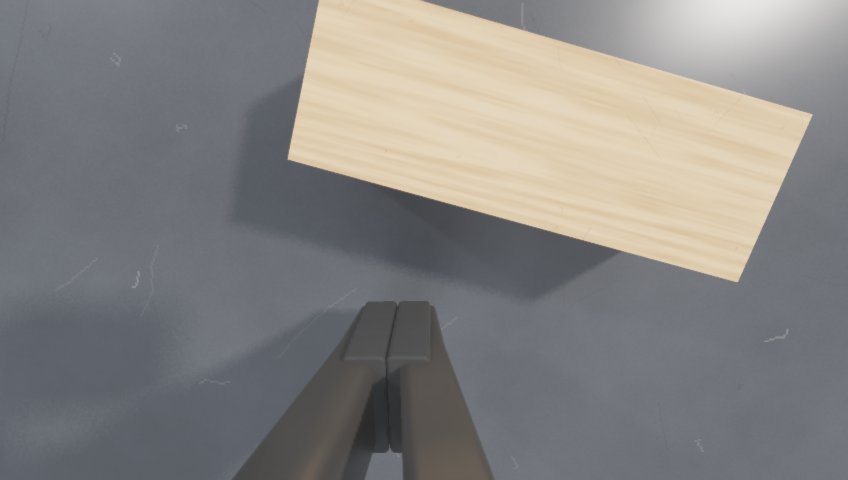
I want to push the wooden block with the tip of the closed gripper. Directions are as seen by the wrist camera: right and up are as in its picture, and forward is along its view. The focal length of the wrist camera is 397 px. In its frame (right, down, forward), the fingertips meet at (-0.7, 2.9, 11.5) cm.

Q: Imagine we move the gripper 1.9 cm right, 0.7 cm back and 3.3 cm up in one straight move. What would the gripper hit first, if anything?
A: The wooden block

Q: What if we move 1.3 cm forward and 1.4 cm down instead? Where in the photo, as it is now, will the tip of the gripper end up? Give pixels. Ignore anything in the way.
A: (401, 371)

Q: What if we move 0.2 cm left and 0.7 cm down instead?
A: (391, 364)
